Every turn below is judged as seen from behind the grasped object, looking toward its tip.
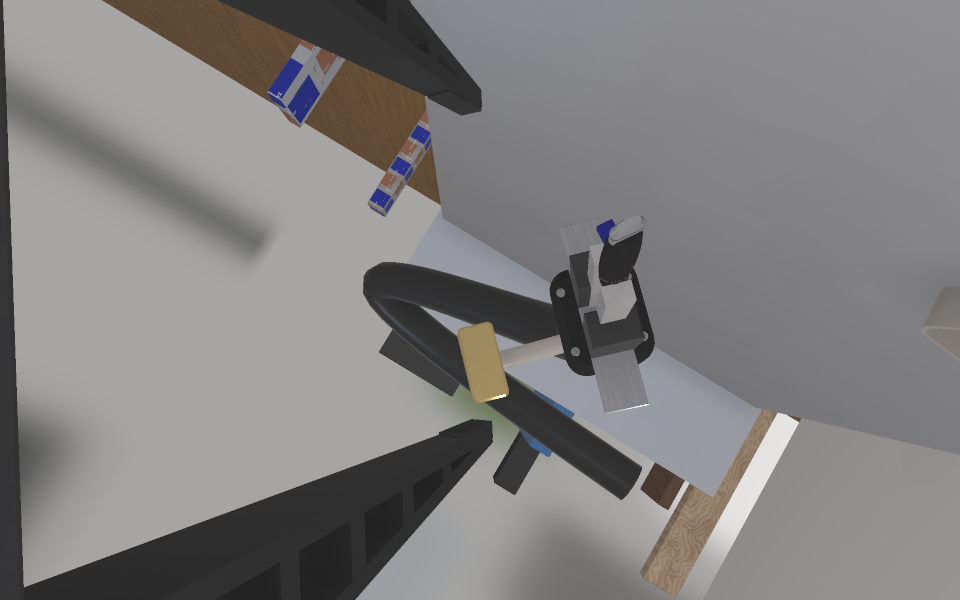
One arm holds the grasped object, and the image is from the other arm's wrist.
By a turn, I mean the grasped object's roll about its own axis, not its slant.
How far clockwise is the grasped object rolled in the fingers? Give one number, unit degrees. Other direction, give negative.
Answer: 12
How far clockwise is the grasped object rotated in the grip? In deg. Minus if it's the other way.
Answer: 12
